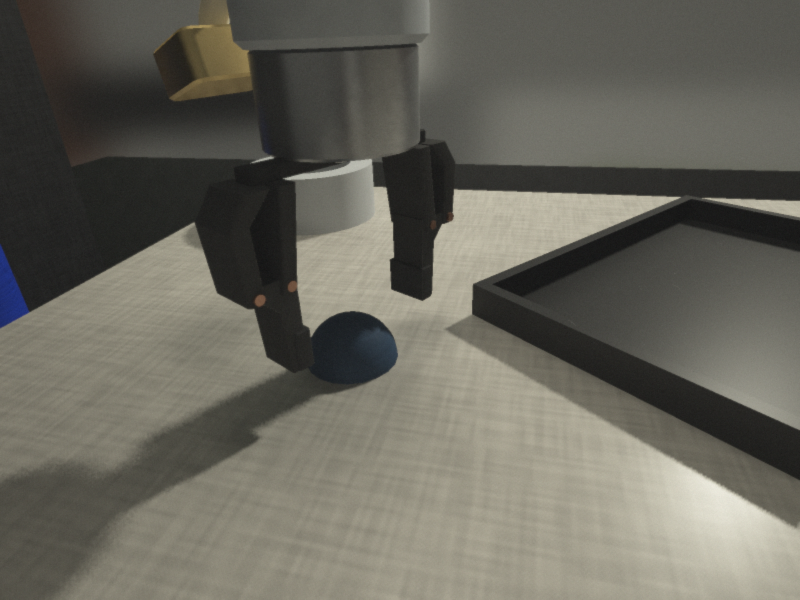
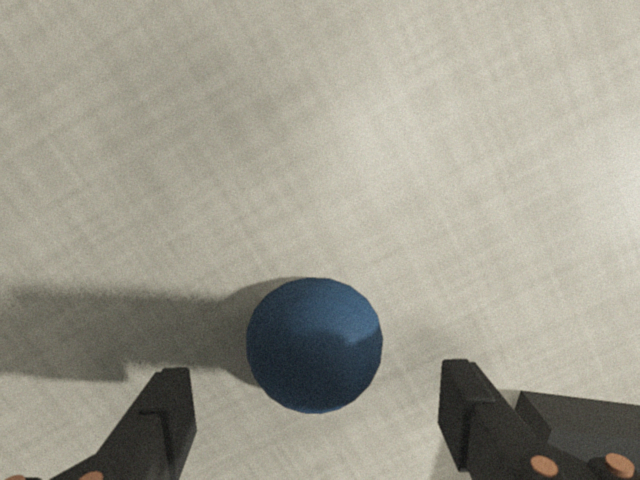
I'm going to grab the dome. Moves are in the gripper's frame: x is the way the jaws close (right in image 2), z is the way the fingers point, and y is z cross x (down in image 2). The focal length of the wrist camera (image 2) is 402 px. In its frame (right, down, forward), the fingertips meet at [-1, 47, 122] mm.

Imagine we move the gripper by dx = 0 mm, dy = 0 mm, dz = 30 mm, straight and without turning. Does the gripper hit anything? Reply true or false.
true
